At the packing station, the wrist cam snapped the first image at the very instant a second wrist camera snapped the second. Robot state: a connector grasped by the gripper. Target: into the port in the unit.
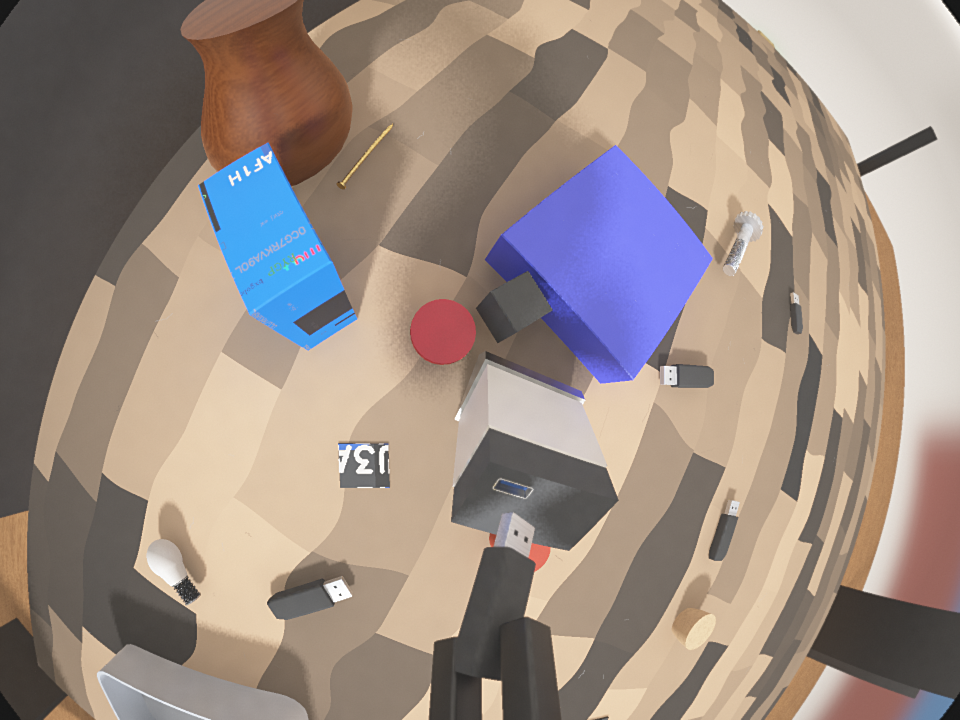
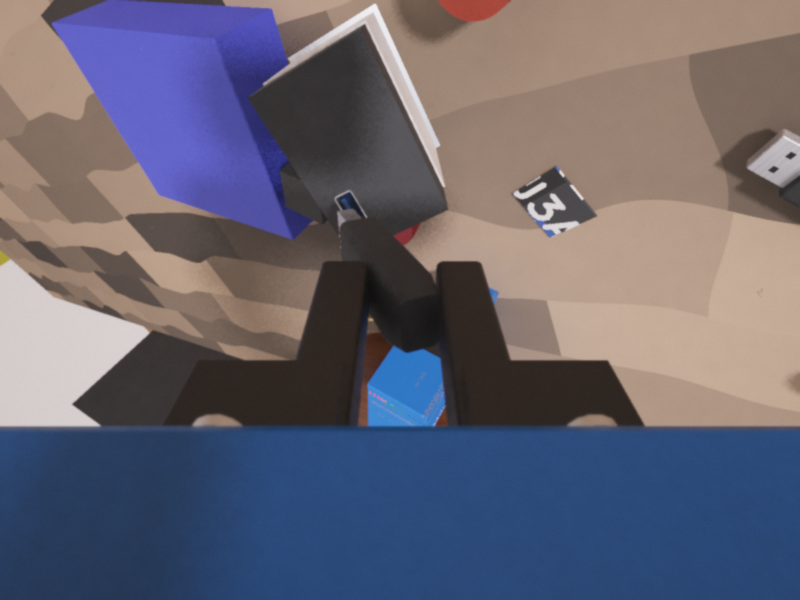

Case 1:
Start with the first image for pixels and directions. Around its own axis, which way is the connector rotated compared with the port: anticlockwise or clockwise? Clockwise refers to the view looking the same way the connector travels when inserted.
Clockwise

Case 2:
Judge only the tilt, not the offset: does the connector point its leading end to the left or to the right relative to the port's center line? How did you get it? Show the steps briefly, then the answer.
Leading end at [519, 520]
30 mm back along its center line: [496, 611]
If it were straight, that would be at [526, 605]
The difference has a component of 31.5 px to the left
At about 3.76 px/mm, that's 31.5 / 3.76 = 8.4 mm
Its rear end leans asin(8.4 / 30) = 16° that way, so its leading end points to the right
Answer: Right

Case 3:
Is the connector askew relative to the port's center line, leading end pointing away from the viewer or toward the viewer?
Toward

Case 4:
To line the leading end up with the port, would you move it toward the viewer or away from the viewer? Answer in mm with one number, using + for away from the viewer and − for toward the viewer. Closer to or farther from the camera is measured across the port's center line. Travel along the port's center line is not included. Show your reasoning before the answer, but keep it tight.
The first image: leading end at [519, 520], port at [513, 488]
The second image: leading end at [346, 230], port at [353, 212]
Let g be the gap along the axis, d the offset away from the first image's camera, and s the offset to the right in the first image
s ≈ 1.0 mm
In the first image it looks 10.3 mm out along the axis: 0.72 g + 0.69 d = 10.3
In the second image it looks 5.1 mm out along the axis: 0.42 g - 0.86 d - 0.29 s = 5.1
Solving: g = 13.8 mm, d = 0.5 mm
Answer: -0.5

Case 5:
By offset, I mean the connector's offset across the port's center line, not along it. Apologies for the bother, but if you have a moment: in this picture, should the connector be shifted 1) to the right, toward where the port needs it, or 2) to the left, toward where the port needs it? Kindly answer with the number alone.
2

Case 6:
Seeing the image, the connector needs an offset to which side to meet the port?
The left

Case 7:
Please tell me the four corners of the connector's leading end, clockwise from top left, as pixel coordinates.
[501, 512], [513, 511], [535, 527], [524, 528]

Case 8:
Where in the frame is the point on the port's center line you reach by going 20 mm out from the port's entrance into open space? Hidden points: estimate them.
[516, 535]

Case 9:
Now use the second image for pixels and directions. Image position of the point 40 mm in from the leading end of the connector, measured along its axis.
[401, 299]

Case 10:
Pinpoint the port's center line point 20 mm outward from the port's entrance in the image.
[347, 243]

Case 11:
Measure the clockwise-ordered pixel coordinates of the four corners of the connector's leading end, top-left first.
[337, 210], [353, 208], [356, 248], [340, 251]

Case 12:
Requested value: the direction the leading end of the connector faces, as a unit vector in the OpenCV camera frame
[-0.37, -0.48, 0.80]

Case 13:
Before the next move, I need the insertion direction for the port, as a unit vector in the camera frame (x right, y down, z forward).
[-0.01, -0.57, 0.82]

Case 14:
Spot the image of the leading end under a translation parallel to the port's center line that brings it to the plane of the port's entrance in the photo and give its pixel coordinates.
[351, 209]

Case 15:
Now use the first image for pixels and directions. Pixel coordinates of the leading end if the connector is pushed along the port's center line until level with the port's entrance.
[516, 489]
